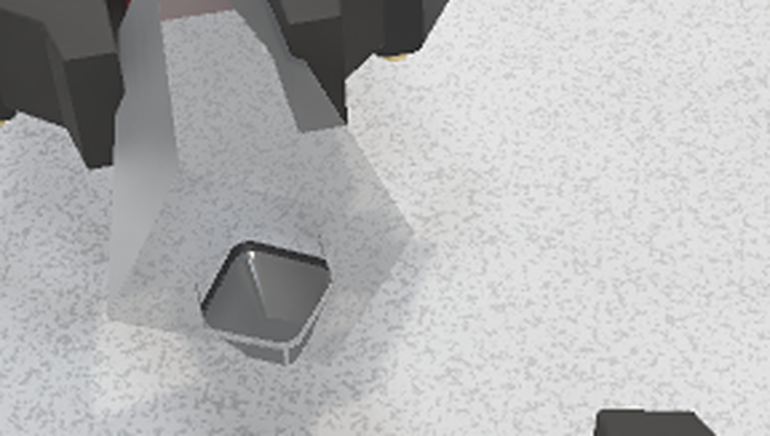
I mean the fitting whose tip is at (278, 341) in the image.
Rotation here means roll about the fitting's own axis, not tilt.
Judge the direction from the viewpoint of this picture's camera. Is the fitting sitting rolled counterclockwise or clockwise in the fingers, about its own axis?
clockwise
